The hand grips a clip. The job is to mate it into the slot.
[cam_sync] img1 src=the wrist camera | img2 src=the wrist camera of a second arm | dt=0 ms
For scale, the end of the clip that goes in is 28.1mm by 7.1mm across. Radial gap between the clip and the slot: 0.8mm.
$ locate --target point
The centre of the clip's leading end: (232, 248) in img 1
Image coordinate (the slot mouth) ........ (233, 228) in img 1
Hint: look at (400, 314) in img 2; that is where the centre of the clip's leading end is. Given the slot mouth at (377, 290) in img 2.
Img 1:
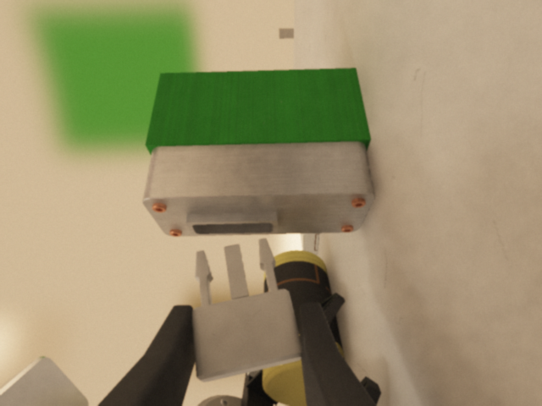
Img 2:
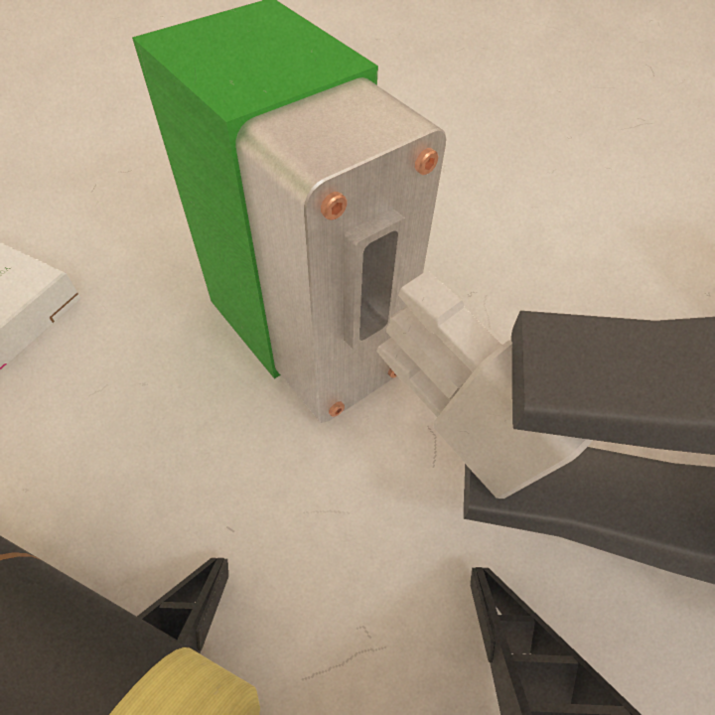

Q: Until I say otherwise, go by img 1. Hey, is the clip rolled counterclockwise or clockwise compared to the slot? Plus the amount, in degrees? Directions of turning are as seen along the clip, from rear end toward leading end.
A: 0°
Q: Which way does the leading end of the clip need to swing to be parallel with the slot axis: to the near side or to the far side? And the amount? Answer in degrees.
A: near side, 5°
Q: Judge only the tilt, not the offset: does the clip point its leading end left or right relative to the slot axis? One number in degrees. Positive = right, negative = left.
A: -10
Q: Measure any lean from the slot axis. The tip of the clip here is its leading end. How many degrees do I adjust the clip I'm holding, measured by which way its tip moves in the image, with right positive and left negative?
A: 10°
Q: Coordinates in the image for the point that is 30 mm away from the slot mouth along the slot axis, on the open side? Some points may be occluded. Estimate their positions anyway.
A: (230, 311)
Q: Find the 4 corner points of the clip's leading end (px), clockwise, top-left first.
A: (195, 251), (266, 237), (267, 246), (199, 259)
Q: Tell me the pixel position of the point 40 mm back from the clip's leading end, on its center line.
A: (251, 368)
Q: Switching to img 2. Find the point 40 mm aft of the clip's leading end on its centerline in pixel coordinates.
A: (545, 466)
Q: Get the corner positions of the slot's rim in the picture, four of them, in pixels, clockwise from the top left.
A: (363, 246), (398, 227), (387, 325), (359, 343)
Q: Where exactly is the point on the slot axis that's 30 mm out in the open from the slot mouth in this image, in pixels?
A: (479, 387)
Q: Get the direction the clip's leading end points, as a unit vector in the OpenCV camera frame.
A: [-0.64, -0.72, 0.26]
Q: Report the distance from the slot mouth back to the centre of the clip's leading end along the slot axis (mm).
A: 7.8 mm
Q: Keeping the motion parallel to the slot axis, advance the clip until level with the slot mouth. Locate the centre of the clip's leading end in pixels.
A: (375, 291)
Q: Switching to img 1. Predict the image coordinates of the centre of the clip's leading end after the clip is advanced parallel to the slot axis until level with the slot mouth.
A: (233, 229)
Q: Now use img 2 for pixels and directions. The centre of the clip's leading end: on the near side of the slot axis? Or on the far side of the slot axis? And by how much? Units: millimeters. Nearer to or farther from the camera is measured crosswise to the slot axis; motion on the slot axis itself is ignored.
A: near side, 0.2 mm
